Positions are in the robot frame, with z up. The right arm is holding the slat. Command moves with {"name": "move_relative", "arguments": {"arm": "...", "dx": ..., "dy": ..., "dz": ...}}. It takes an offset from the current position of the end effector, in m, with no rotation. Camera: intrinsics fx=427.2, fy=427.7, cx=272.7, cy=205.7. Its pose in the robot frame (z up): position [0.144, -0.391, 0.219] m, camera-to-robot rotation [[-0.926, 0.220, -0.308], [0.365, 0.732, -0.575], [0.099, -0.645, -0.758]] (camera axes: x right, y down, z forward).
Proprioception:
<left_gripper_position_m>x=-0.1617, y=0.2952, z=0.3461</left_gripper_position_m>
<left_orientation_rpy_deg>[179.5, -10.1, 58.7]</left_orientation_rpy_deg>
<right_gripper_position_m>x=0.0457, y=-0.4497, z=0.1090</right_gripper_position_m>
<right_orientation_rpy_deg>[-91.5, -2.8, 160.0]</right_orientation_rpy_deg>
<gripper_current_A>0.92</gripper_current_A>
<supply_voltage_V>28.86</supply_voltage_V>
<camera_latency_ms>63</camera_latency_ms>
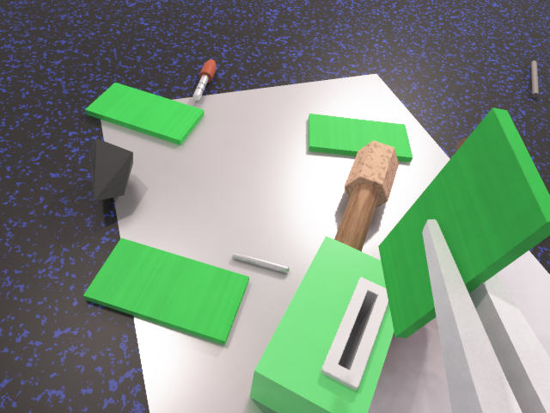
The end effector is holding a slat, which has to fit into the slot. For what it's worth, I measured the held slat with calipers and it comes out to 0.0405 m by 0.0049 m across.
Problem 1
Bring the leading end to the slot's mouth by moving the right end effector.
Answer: {"name": "move_relative", "arguments": {"arm": "right", "dx": 0.0078, "dy": 0.0014, "dz": -0.0280}}
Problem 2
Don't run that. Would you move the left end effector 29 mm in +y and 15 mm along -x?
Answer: {"name": "move_relative", "arguments": {"arm": "left", "dx": -0.0150, "dy": 0.0290, "dz": 0.0000}}
